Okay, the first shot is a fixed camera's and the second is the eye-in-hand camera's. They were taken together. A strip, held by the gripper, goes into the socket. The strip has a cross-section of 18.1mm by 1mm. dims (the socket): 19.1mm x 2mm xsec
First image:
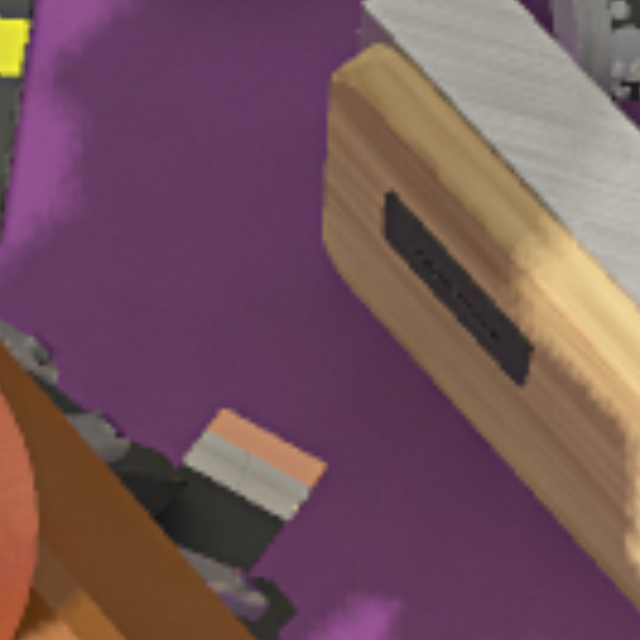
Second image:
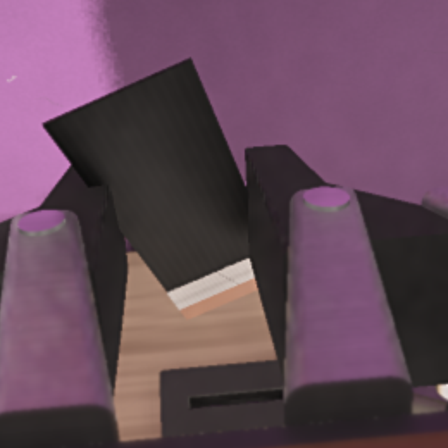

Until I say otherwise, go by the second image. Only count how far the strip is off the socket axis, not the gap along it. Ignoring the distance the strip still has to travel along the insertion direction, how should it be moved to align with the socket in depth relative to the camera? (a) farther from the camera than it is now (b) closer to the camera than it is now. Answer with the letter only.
b

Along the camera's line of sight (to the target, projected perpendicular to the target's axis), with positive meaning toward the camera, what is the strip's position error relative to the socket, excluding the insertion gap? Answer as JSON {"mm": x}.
{"mm": -5.6}

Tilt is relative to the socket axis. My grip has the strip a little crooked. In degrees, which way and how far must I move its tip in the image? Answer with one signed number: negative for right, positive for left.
15.9°

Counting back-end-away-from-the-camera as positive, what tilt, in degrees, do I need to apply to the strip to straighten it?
1.7 degrees

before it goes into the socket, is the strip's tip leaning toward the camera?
no

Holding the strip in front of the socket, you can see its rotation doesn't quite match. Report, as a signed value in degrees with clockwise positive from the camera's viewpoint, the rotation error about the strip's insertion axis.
-11.3 degrees

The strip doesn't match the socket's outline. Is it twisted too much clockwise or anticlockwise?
anticlockwise

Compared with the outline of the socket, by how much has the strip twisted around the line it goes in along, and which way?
Anticlockwise, 11.3°.

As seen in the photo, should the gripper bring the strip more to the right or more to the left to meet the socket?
It should bring it more to the right.

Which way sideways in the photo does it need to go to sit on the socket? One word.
right

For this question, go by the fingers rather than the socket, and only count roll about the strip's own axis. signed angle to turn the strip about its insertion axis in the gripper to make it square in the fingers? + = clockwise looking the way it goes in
+11.2°
